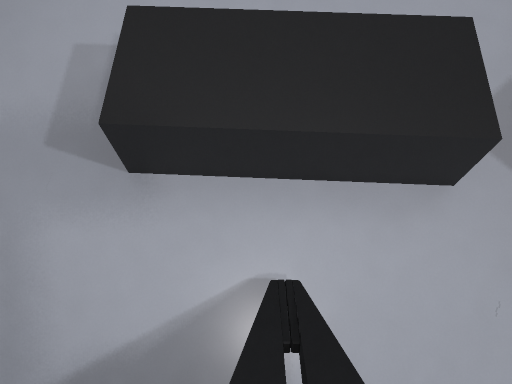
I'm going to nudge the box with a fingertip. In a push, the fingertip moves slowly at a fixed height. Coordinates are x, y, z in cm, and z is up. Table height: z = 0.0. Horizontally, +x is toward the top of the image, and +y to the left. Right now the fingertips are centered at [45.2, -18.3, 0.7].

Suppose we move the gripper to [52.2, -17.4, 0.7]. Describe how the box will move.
It slides, and turns clockwise by about 20° (seen from above).

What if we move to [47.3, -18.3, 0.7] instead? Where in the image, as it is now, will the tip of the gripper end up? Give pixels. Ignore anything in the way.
[283, 227]

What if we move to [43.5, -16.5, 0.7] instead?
[228, 337]

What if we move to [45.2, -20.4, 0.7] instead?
[346, 283]

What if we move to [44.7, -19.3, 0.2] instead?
[311, 301]

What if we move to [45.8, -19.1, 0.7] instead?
[307, 268]
